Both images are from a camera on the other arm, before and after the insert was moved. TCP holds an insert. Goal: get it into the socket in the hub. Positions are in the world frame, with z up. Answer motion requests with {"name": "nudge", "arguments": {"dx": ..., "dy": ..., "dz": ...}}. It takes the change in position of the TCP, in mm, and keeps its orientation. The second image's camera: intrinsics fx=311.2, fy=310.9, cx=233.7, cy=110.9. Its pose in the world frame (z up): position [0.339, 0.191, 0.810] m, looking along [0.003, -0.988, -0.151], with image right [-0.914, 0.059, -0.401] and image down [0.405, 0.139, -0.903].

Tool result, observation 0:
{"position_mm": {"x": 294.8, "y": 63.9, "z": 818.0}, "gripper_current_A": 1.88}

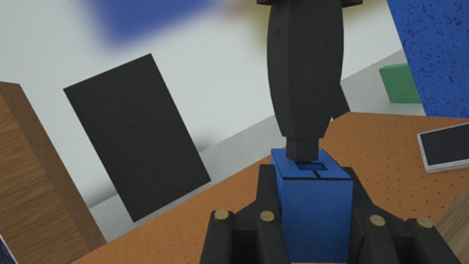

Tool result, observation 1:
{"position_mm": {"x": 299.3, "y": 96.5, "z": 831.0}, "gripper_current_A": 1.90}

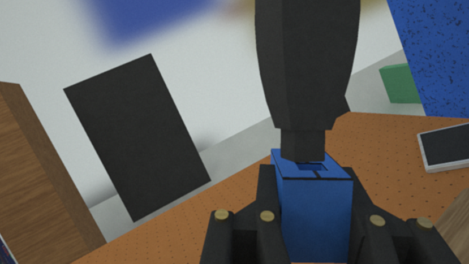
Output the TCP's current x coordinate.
299.3 mm
